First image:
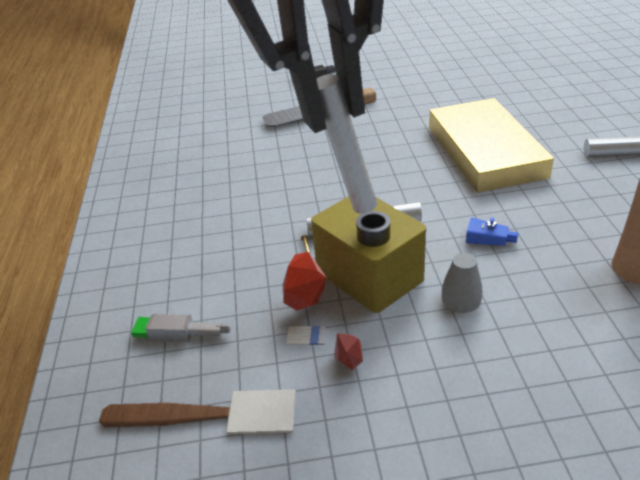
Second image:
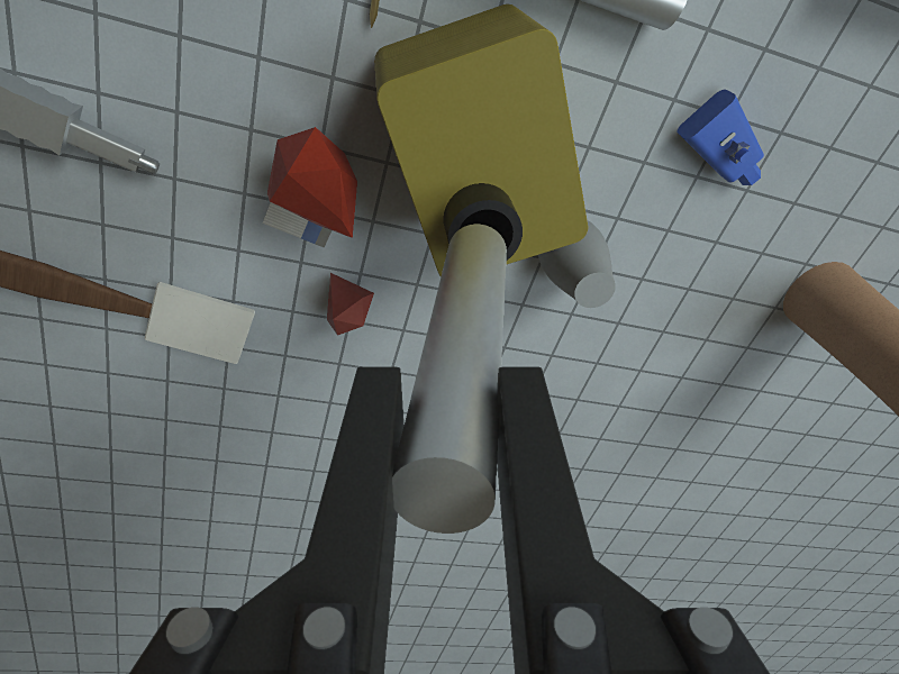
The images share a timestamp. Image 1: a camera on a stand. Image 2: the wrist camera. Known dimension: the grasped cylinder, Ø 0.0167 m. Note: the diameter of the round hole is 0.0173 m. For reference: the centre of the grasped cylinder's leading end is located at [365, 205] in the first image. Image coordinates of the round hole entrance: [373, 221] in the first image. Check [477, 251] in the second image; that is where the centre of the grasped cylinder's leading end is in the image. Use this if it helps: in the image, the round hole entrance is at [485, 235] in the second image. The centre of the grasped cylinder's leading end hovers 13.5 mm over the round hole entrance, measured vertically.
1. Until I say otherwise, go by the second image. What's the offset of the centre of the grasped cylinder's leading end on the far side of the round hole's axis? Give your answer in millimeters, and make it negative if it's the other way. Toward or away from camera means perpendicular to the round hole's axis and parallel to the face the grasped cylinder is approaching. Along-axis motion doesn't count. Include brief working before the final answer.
The second image: tip at [477, 251], round hole at [485, 235]
The first image: tip at [365, 205], round hole at [373, 221]
Let g be the gap along the axis, d the offset away from the second image's camera, and s the offset to the right in the second image
s ≈ -3.8 mm
In the second image it looks 3.4 mm out along the axis: 0.48 g + 0.88 d + 0.02 s = 3.4
In the first image it looks 10.5 mm out along the axis: 0.8 g - 0.42 d + 0.43 s = 10.5
Solving: g = 13.4 mm, d = -3.4 mm
Answer: -3.4
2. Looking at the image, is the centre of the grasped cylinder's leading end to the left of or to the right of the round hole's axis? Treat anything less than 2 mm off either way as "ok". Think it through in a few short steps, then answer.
Tip at [477, 251], round hole at [485, 235]
Gap along the axis ≈ 13.5 mm
Pushed straight in, it lands at [470, 230]
Its miss has a component of 12.6 px left
Scale that way ≈ 3.28 px/mm
Offset = 12.6 / 3.28 = 3.8 mm
Answer: Left
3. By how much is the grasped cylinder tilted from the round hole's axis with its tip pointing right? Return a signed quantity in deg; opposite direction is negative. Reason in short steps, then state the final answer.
Tip at [477, 251]
50 mm back along its center line: [463, 346]
If it were straight, that would be at [512, 359]
The difference has a component of 41.0 px left
At about 4.58 px/mm, that's 41.0 / 4.58 = 9.0 mm
Its tail end leans asin(9.0 / 50) = 10° that way, so its tip points right
Answer: +10
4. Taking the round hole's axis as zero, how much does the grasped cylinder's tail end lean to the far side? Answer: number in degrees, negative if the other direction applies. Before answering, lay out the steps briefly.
Tip at [477, 251]
50 mm back along its center line: [463, 346]
If it were straight, that would be at [512, 359]
The difference has a component of 23.9 px to the near side
At about 3.57 px/mm, that's 23.9 / 3.57 = 6.7 mm
Its tail end leans asin(6.7 / 50) = 8° that way, so its tip points to the far side
Answer: -8
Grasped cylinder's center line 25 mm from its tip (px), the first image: [355, 175]
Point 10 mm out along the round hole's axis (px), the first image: [372, 209]
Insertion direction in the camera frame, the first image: [0.07, 0.78, 0.62]
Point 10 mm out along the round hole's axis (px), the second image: [491, 251]
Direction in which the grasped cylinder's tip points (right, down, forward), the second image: [0.10, -0.53, 0.84]
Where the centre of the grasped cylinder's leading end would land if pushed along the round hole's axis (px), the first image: [365, 221]
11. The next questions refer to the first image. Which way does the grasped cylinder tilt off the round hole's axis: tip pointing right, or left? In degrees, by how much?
13° right
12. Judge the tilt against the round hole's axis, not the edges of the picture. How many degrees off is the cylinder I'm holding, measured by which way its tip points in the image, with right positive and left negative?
13°
